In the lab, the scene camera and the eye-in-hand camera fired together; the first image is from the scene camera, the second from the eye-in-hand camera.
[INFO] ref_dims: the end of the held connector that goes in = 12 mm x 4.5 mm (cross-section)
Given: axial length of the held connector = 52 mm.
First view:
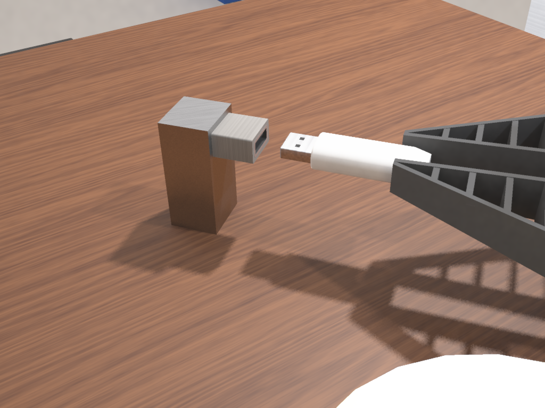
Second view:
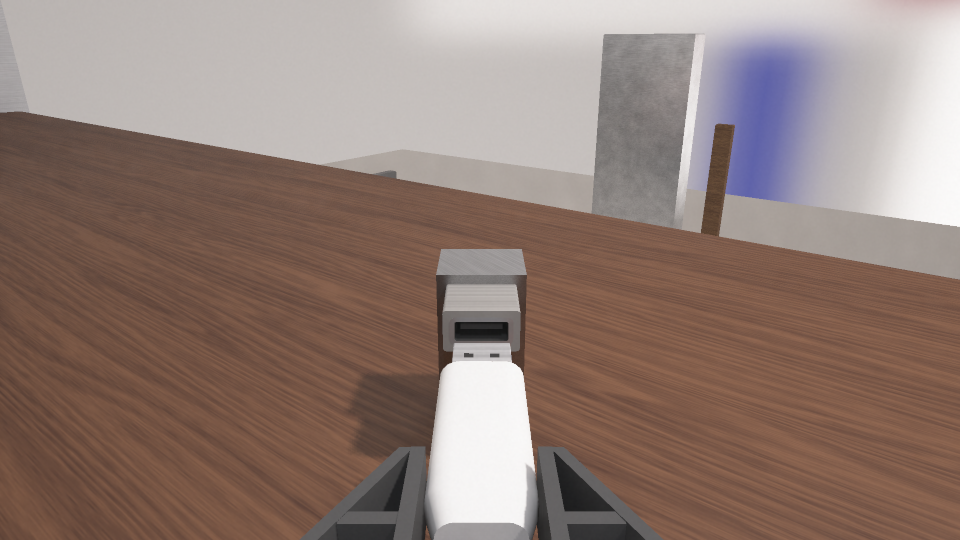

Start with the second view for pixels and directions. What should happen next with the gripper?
It's lined up and straight, so push it straight in.
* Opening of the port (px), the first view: (260, 140)
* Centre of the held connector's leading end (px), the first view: (285, 144)
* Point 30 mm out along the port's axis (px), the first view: (338, 154)
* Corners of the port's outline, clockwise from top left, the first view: (266, 127), (266, 138), (255, 154), (254, 143)
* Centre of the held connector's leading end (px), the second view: (481, 351)
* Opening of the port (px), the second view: (481, 331)
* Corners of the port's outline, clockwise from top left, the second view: (454, 321), (508, 321), (508, 340), (454, 340)
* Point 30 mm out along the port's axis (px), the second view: (481, 405)
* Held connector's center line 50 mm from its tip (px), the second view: (481, 530)
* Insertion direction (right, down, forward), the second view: [0.00, -0.35, 0.94]
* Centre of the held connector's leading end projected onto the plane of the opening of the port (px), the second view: (481, 331)
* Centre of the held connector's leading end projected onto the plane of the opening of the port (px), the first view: (261, 140)
